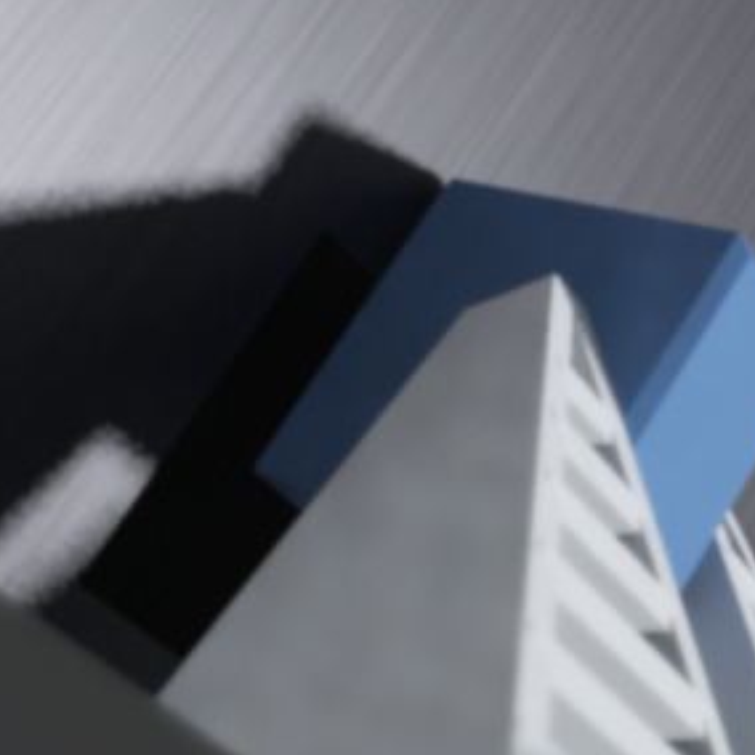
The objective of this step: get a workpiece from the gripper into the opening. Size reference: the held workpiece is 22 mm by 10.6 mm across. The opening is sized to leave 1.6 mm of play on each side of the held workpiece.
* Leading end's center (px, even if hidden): (396, 365)
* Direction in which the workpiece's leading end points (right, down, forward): [-0.68, -0.17, 0.72]
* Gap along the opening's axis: 0.4 mm
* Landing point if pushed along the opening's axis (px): (392, 363)
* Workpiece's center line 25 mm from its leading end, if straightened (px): (697, 466)
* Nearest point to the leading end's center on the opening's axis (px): (277, 462)
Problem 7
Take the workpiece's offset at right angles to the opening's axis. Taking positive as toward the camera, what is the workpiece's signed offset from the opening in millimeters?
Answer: -6.2 mm
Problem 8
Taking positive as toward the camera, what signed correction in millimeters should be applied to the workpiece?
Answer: +6.2 mm
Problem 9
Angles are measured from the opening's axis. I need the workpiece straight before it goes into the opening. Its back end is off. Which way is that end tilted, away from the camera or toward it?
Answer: Toward the camera.
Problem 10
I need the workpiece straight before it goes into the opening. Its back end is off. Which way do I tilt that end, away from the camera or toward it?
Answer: Away from the camera.
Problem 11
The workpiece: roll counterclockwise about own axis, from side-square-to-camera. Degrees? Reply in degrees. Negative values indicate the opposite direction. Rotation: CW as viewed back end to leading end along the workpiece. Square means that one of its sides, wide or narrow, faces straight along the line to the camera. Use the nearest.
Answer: -21
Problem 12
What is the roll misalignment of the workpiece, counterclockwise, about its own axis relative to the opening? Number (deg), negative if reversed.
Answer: 0
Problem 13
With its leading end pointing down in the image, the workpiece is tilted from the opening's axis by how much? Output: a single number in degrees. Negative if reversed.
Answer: 1
